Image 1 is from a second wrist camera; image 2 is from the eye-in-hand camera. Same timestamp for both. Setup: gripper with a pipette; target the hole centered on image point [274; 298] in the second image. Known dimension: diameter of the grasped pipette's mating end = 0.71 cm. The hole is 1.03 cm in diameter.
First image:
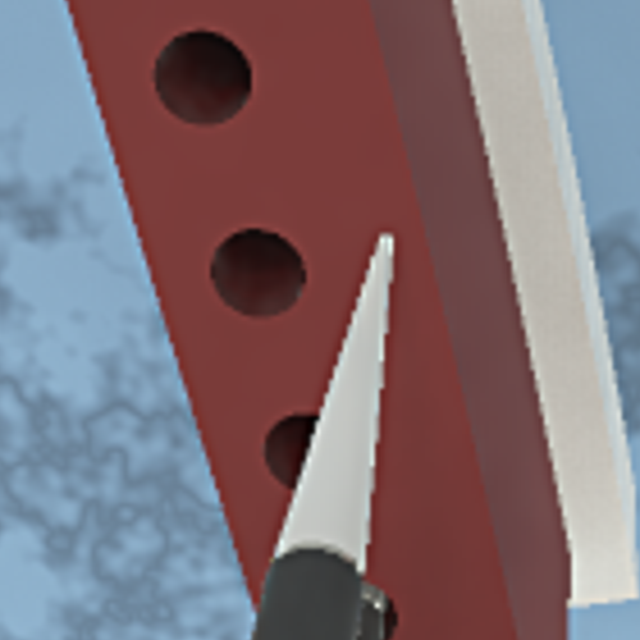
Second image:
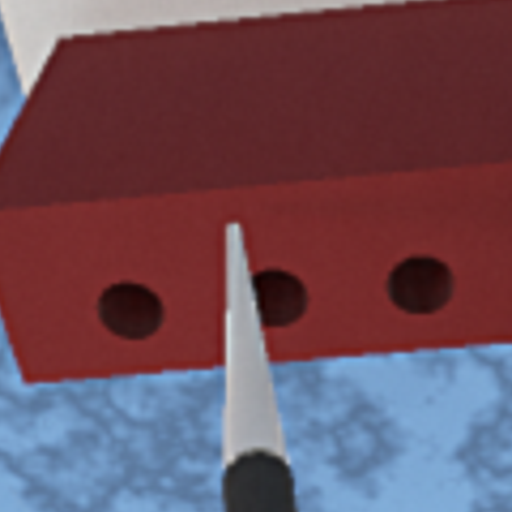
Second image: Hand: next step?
Swing the pipette's tail end 7° left, pivoting on its leading end. Shift the pipette 7.1 mm right and 13.9 mm away from the camera. Then guide it straight in.
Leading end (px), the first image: (386, 241)
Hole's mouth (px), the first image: (257, 273)
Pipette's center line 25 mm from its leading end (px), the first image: (358, 377)
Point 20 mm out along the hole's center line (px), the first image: (221, 353)
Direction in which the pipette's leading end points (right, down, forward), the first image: [0.13, -0.63, 0.76]
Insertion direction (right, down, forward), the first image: [0.15, -0.53, 0.84]
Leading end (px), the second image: (234, 227)
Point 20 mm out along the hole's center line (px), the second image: (266, 376)
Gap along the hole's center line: 5.7 mm
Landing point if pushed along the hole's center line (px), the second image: (237, 208)
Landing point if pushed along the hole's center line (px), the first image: (391, 221)

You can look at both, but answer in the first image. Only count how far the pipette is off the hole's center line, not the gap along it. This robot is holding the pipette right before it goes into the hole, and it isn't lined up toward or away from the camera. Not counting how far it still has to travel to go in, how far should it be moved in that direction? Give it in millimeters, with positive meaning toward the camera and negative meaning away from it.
-11.0 mm

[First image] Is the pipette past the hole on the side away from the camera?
No

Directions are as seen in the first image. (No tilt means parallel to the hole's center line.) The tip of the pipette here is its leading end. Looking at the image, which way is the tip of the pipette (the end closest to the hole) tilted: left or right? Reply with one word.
left
